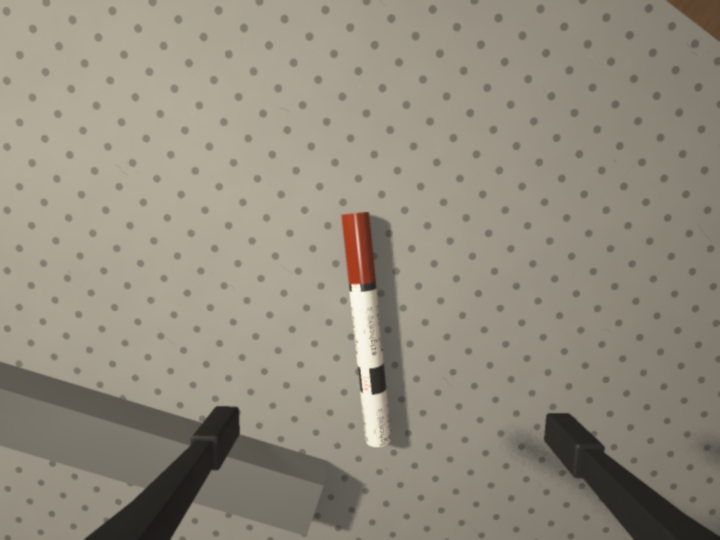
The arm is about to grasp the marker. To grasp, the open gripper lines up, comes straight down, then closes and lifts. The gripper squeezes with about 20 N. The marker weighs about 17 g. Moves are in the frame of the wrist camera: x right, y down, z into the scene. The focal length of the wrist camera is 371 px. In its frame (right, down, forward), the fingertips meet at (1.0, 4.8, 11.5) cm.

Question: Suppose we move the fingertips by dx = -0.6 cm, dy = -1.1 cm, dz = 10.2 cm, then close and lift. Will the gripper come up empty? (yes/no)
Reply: yes
